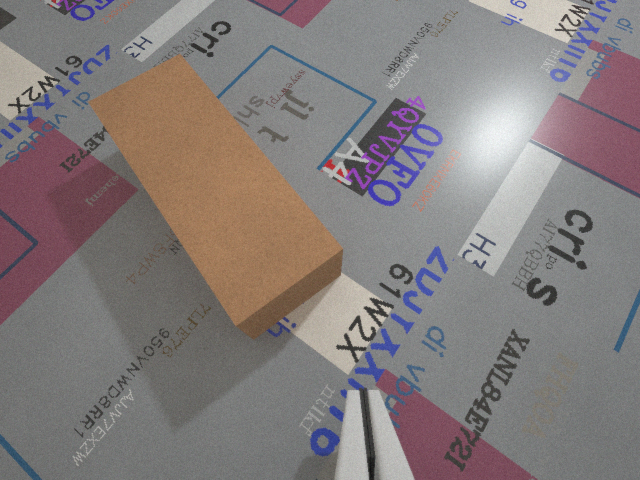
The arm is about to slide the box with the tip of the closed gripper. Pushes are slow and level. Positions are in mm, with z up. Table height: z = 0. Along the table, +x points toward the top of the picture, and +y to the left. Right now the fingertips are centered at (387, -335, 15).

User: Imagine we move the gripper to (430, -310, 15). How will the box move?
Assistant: It slides along with almost no turn.
